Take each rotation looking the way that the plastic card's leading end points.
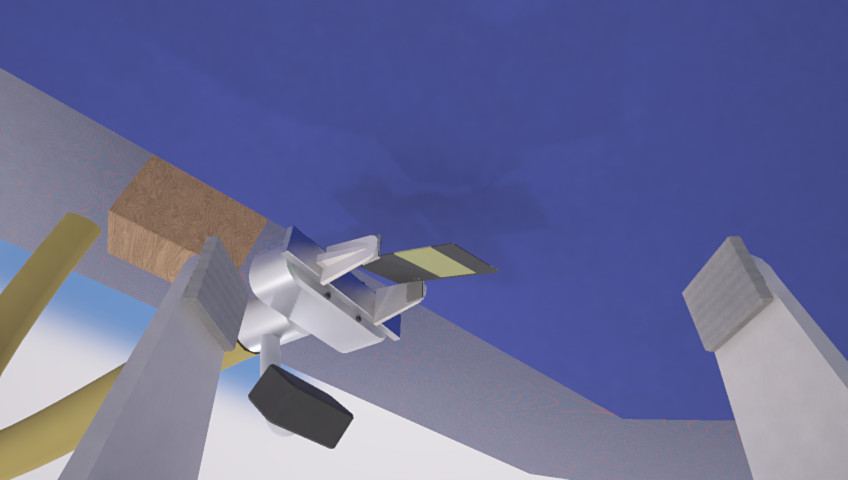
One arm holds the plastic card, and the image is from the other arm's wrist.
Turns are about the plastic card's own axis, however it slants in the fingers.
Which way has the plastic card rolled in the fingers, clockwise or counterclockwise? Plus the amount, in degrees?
14 deg clockwise
